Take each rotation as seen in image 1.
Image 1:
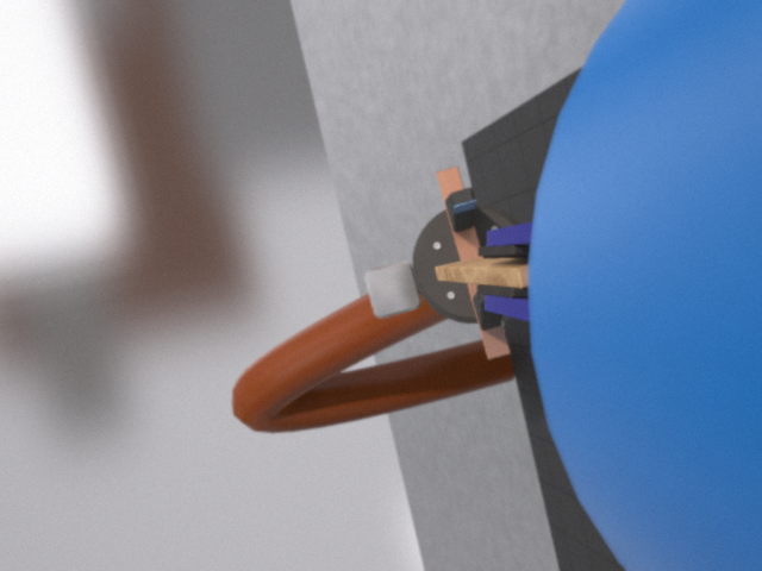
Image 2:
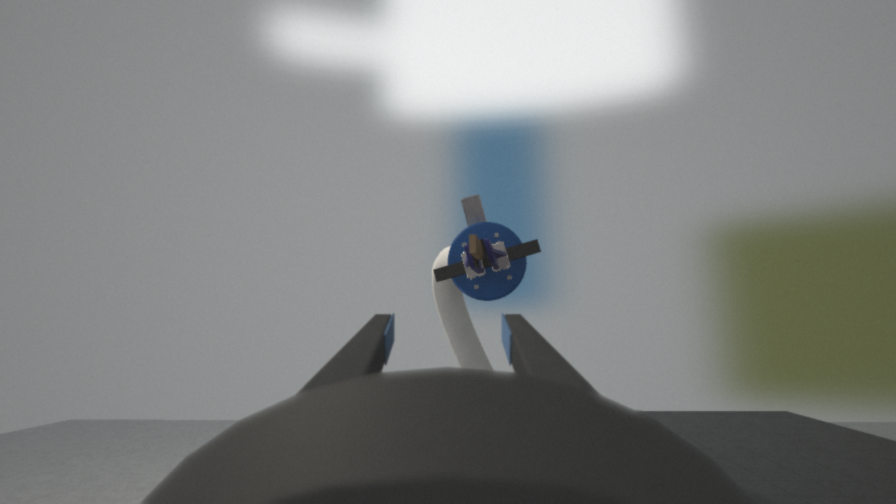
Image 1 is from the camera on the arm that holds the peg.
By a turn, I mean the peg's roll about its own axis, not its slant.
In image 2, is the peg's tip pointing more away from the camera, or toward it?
Toward
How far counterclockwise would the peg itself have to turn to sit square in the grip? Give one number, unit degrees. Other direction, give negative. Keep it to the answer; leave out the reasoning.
-14
